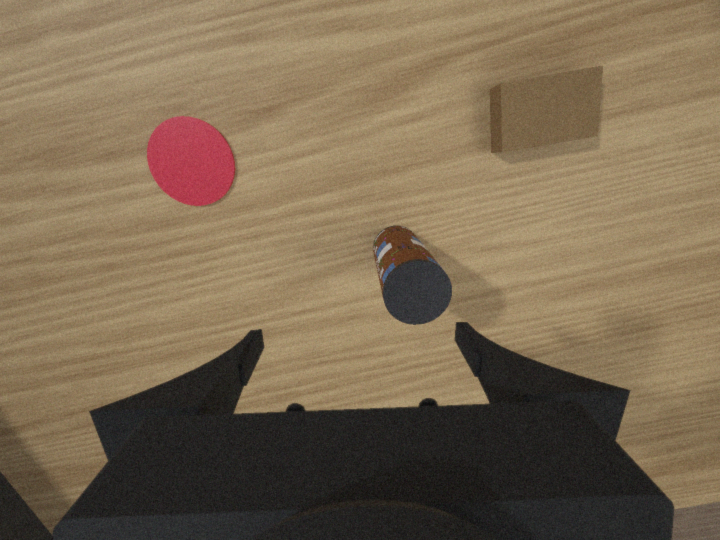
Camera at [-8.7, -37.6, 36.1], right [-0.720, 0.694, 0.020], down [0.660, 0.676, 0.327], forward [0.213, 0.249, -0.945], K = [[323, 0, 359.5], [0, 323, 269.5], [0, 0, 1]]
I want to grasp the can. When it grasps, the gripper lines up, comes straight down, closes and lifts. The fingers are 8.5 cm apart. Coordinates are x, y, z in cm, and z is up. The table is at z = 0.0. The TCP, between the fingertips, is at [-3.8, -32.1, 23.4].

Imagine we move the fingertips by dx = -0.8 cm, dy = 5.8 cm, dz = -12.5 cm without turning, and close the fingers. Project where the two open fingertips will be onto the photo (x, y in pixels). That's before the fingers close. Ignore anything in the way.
[360, 296] and [460, 293]

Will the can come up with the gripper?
Yes

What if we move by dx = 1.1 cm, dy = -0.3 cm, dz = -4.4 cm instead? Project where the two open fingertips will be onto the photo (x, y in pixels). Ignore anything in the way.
[267, 306] and [413, 301]

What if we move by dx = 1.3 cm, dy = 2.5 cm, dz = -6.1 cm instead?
[304, 324] and [435, 319]

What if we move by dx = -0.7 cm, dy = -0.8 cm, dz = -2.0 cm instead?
[270, 298] and [443, 292]
